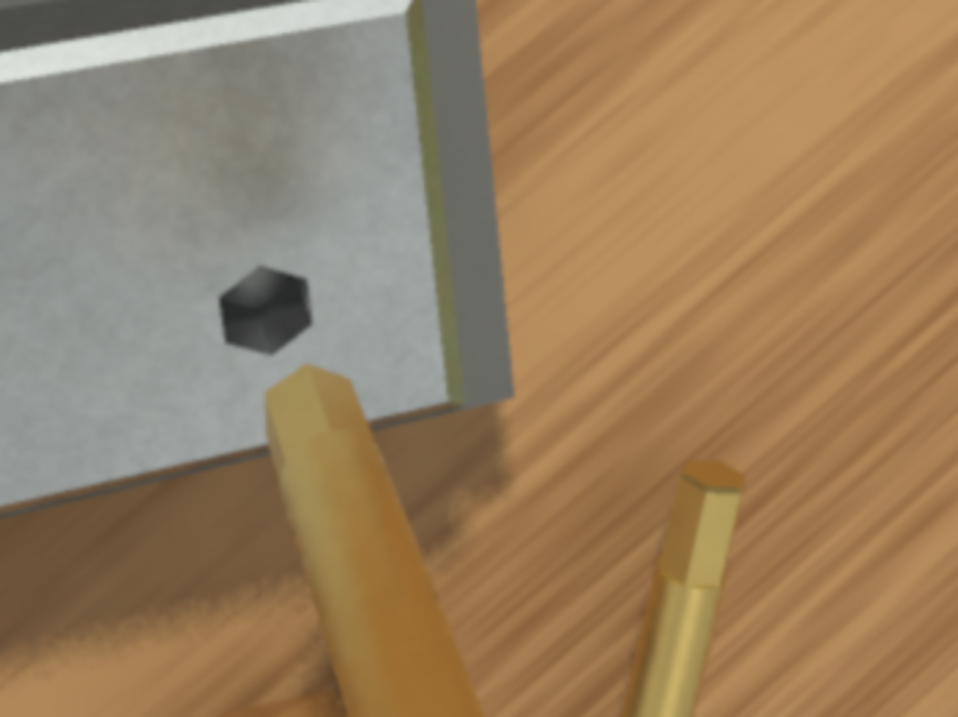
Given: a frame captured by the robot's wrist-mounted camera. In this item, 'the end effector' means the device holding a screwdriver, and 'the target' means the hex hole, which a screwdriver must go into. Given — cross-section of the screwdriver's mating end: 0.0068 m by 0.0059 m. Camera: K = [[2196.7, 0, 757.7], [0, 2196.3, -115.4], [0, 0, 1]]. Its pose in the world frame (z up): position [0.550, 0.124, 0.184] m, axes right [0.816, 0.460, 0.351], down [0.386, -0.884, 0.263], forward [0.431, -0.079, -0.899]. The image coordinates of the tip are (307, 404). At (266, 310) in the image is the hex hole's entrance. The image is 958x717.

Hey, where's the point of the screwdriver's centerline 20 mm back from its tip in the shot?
(361, 559)

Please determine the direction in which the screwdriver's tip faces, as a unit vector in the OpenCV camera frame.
[-0.35, -0.26, 0.90]

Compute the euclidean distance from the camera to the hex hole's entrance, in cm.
17.3 cm

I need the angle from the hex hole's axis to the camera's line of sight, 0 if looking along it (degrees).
27

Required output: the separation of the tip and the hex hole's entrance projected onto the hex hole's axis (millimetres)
15.3

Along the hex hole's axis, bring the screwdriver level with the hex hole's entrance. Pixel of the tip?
(273, 308)

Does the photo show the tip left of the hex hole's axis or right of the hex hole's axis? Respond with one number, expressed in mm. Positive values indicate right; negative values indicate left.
+0.6

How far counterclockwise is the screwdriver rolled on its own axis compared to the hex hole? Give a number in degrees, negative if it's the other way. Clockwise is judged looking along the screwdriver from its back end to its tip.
-5

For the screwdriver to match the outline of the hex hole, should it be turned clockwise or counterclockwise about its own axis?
Counterclockwise

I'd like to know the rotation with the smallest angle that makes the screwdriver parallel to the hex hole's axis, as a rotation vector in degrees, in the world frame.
[0, 0, 0]

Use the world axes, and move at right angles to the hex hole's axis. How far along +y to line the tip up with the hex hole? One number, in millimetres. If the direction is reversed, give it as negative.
-0.4

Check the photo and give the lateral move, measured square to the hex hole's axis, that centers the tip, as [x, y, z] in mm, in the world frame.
[-0.5, -0.4, 0.0]

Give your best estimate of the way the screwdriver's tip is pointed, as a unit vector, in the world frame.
[0.00, 0.00, -1.00]
